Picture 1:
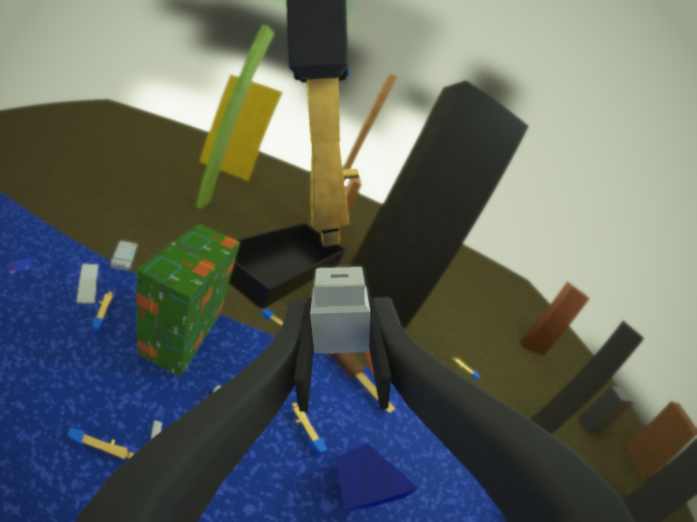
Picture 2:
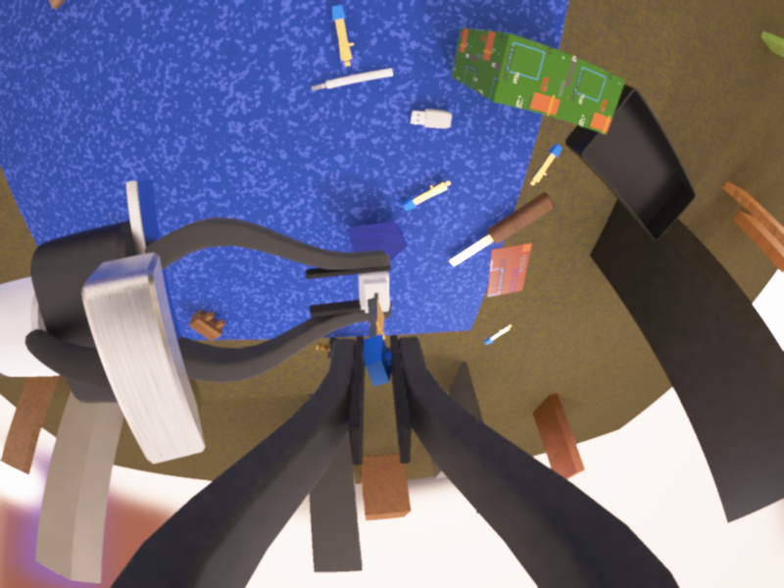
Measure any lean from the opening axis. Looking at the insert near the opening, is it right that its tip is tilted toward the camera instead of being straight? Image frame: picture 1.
No
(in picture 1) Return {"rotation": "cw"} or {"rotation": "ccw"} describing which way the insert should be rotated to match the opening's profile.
{"rotation": "cw"}
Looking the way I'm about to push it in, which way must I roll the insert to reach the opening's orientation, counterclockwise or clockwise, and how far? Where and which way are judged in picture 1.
Clockwise, 16.3°.
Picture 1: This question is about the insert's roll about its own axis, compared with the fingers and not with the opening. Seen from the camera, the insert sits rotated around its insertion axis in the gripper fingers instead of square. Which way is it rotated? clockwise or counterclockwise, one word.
counterclockwise
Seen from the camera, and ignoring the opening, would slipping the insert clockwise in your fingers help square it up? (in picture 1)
Yes
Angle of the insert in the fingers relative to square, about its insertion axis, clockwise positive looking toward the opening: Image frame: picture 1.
-17.2°
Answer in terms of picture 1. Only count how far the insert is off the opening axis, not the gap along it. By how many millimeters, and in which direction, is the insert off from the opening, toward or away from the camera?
1.3 mm toward the camera
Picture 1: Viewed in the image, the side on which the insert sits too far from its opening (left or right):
Left
